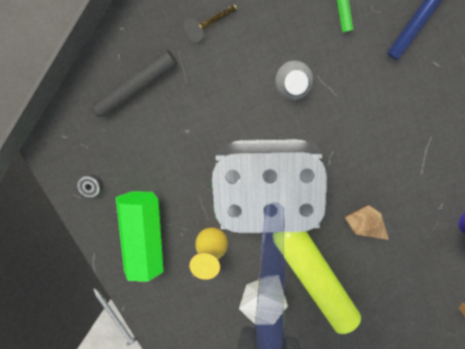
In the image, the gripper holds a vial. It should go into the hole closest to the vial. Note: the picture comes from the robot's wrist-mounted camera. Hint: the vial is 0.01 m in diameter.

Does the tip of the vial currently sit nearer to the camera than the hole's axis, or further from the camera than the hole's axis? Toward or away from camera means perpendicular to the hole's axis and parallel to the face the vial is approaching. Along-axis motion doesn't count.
nearer
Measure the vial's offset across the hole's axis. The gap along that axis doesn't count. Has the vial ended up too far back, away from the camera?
No
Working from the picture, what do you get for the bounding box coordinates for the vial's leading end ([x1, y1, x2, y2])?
[266, 202, 283, 216]
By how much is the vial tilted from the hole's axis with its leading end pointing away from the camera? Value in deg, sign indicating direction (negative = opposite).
-12
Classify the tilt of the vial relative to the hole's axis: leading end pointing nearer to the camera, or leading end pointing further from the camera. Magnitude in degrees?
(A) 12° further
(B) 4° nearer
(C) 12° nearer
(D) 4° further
C
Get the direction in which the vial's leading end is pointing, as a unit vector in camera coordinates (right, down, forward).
[0.04, -0.54, 0.84]
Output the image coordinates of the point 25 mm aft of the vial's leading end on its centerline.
(273, 241)
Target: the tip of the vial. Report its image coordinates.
(274, 209)
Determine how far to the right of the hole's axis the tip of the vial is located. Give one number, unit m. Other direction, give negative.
+0.0026
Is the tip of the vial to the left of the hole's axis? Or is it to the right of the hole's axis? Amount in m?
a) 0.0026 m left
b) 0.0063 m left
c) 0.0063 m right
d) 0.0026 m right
d
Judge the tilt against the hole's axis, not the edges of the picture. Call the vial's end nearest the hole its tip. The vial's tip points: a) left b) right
b
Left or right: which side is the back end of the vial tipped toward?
Left
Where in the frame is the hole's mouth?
(269, 176)
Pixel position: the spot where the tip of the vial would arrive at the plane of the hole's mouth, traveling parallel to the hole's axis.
(273, 170)
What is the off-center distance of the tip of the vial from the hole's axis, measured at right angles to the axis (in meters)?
0.0050
